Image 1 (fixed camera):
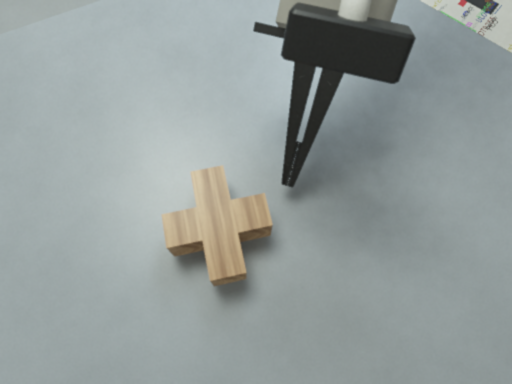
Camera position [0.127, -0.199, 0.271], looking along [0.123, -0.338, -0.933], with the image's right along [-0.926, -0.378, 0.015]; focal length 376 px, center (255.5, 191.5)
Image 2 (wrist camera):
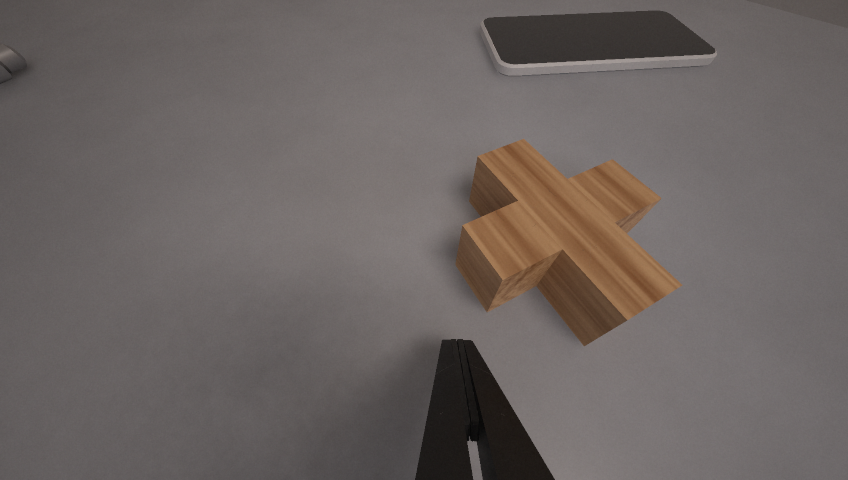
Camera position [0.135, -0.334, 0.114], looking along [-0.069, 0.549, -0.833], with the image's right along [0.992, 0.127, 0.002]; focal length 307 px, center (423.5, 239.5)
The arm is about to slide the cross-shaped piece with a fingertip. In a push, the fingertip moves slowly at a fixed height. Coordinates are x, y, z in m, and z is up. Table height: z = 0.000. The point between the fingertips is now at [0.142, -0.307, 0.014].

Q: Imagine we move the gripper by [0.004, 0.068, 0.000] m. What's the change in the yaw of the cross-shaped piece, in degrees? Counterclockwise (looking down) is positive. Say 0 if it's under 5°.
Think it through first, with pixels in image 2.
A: The push goes from [456, 345] to [476, 190].
In image 2, it goes mostly up.
The center of mass is at [551, 233].
The push's line passes left of the center of mass.
Pushing up, left of the center of mass, turns it clockwise.
Answer: -34
